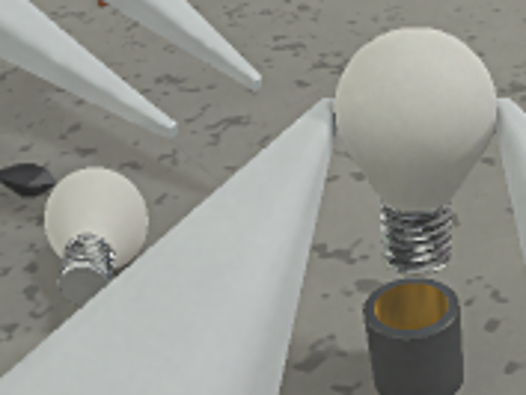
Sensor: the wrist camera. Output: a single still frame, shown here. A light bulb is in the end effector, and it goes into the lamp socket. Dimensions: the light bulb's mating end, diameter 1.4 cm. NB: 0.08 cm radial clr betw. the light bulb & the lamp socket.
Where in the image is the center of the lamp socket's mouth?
[411, 305]

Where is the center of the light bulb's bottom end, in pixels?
[415, 259]

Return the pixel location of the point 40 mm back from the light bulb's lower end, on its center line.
[415, 64]

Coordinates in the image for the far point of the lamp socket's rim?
[408, 283]

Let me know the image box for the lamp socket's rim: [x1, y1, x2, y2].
[374, 283, 447, 330]

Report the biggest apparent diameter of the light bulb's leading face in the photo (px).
68 px

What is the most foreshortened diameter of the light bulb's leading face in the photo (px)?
33 px

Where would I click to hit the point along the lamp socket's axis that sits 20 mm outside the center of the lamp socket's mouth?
[402, 229]

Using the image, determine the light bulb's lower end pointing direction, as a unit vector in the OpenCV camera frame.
[0.00, 0.97, 0.25]

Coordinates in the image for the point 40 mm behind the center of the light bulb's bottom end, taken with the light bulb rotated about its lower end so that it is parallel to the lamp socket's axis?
[397, 74]

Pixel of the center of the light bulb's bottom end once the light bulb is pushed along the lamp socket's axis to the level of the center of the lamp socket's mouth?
[421, 316]

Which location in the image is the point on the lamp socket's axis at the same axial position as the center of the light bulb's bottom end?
[404, 249]

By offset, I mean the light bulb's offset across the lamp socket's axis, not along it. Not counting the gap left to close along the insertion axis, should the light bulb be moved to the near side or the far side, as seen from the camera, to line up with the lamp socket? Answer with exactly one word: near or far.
far

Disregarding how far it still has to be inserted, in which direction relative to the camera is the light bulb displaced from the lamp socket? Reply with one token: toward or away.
toward

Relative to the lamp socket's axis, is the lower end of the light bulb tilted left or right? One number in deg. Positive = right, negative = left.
-5

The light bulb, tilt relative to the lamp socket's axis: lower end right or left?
Left

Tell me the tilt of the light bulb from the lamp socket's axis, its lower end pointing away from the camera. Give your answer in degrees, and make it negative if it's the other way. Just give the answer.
-7

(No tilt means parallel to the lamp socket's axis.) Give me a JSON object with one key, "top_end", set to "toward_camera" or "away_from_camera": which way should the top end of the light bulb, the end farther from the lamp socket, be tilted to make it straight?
{"top_end": "toward_camera"}
